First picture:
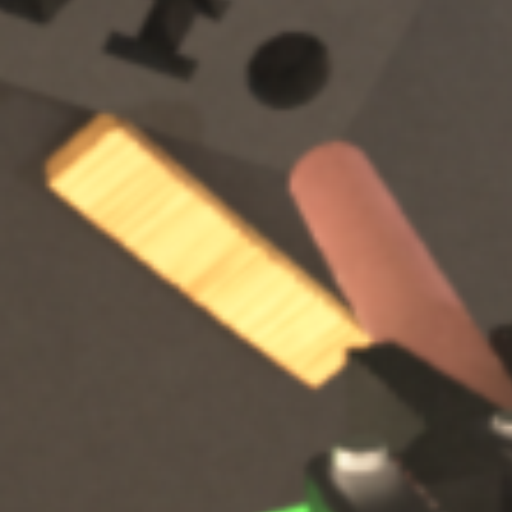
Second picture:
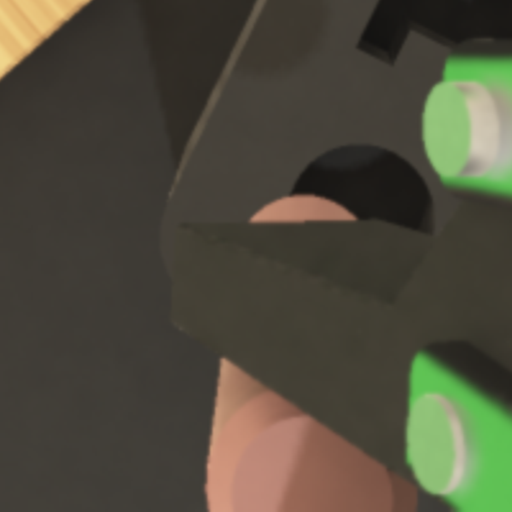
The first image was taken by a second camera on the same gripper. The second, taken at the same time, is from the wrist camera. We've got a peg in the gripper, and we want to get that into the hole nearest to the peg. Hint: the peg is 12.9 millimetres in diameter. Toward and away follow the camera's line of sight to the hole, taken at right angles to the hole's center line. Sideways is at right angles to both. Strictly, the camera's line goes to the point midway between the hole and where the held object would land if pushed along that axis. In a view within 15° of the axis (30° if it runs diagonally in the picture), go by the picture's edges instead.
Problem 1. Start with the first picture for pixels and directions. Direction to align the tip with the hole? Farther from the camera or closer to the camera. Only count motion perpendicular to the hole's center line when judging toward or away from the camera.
Closer
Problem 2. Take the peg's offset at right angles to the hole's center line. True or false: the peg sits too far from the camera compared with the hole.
True
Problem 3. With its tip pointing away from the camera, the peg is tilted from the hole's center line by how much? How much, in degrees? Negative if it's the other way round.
0
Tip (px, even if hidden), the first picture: (326, 172)
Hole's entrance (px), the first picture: (289, 71)
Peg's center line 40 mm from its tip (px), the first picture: (421, 332)
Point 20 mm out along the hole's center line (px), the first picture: (324, 128)
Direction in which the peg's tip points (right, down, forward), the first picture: [-0.32, -0.44, 0.84]
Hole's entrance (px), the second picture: (360, 217)
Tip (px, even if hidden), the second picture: (304, 261)
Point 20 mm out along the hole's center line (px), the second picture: (368, 259)
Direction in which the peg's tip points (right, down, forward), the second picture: [0.11, 0.03, 0.99]
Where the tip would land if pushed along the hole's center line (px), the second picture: (303, 212)
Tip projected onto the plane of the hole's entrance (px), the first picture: (285, 101)
